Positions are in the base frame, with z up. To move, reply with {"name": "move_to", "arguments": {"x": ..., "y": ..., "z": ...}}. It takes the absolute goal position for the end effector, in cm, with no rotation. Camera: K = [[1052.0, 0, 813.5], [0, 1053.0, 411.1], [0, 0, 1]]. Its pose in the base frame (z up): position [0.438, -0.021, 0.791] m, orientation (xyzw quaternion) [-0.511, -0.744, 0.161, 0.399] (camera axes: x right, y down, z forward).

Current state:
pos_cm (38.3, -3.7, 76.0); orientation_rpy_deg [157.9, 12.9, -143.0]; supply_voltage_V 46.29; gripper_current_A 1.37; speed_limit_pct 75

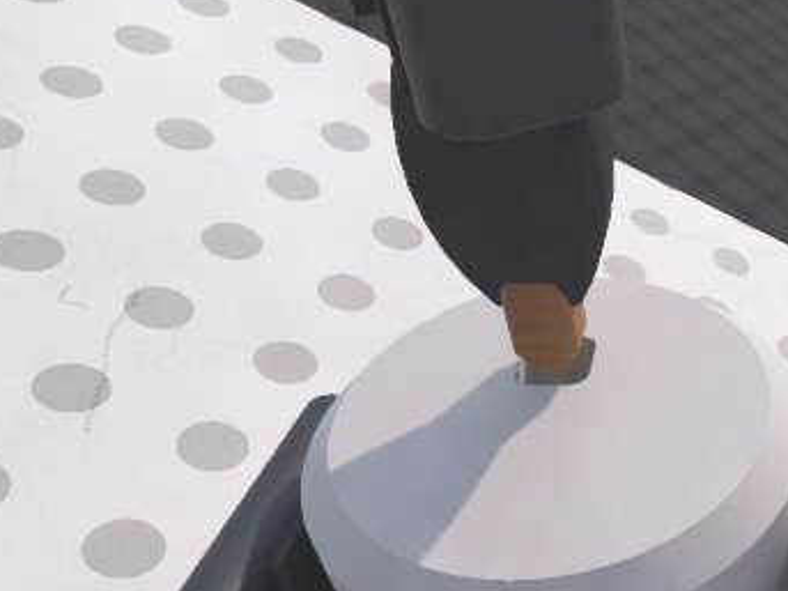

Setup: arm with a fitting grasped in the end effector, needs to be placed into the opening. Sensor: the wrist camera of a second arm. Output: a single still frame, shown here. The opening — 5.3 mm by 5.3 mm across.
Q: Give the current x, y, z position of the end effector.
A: (38.3, -3.7, 76.0)

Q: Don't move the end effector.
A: {"name": "move_to", "arguments": {"x": 38.3, "y": -3.7, "z": 76.0}}

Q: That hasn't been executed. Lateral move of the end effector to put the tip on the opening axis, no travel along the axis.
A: {"name": "move_to", "arguments": {"x": 38.3, "y": -3.7, "z": 76.0}}
